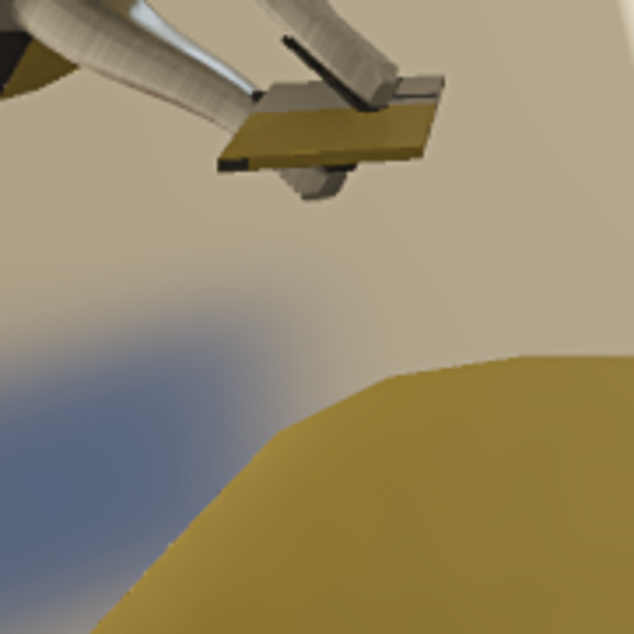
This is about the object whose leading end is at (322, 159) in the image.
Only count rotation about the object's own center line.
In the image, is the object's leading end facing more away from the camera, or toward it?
toward

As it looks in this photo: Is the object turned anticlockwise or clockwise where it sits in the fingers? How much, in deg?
27 degrees anticlockwise

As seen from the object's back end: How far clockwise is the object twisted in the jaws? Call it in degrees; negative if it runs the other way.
+27
